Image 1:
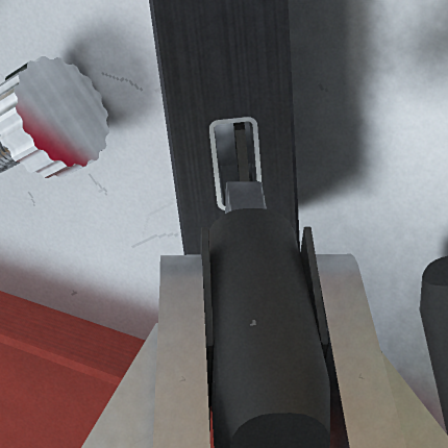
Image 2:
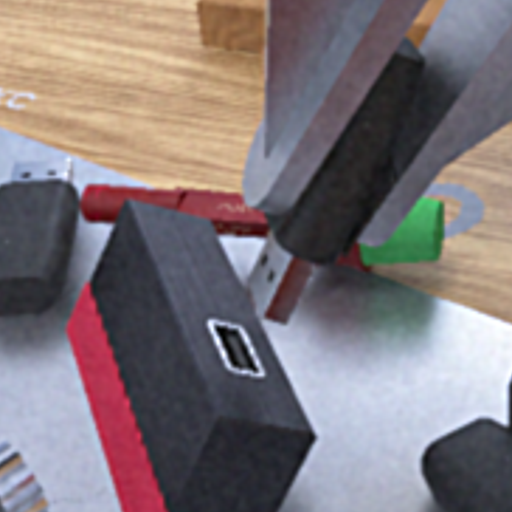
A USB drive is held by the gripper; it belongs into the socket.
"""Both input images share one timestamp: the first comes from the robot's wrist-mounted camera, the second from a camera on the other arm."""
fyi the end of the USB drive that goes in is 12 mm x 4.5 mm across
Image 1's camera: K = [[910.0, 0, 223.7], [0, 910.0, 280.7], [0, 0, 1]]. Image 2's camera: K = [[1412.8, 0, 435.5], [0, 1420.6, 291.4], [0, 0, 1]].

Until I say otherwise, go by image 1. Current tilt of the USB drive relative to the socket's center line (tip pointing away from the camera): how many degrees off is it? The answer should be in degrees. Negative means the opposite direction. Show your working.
If it were straight, the USB drive would be seen about 32° from end-on
It's seen about 29° from end-on
Its rear end leans 32 - 29 = 3° closer to the camera, so its tip points farther from the camera
So: 3

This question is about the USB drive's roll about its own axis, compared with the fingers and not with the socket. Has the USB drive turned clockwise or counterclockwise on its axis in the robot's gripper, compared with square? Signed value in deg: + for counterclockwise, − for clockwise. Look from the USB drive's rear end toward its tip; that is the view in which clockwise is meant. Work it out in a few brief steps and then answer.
Across its tip, its midline runs from (224, 222) to (259, 222)
Square in the fingers, that would run from (224, 222) to (259, 222)
So it's rolled about 0°
So: 0

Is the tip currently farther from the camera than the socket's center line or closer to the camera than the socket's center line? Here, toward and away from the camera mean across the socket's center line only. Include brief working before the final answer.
Image 1: tip at (242, 222), socket at (236, 165)
Image 2: tip at (266, 303), socket at (235, 348)
Let g be the gap along the axis, d the offset away from image 1's camera, and s the offset to the right in image 1
s ≈ -0.2 mm
In image 1 it looks 7.4 mm out along the axis: 0.47 g + 0.88 d = 7.4
In image 2 it looks 8.3 mm out along the axis: 0.89 g - 0.39 d + 0.23 s = 8.3
Solving: g = 10.6 mm, d = 2.8 mm
So: Farther

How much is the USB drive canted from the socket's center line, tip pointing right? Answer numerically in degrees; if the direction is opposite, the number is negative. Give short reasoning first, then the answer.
Tip at (242, 222)
30 mm back along its center line: (262, 366)
If it were straight, that would be at (260, 375)
The difference has a component of 3.2 px right
At about 9.81 px/mm, that's 3.2 / 9.81 = 0.3 mm
Its rear end leans asin(0.3 / 30) = 1° that way, so its tip points left
So: -1

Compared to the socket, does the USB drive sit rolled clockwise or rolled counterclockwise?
Clockwise

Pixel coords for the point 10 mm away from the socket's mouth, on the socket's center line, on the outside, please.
(241, 201)

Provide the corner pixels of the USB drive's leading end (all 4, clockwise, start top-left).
(225, 180), (261, 180), (257, 261), (223, 262)

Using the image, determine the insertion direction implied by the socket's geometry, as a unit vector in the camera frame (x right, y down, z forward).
[-0.05, -0.58, 0.82]

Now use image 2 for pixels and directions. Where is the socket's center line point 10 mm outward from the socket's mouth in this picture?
(260, 296)

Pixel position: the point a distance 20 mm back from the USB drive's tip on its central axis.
(319, 191)

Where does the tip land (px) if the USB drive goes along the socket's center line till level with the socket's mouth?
(239, 357)

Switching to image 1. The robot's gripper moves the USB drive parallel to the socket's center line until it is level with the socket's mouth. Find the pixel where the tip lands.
(237, 182)

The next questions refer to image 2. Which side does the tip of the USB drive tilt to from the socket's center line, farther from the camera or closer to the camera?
Closer

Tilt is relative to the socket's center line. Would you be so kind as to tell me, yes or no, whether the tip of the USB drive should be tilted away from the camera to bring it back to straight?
Yes
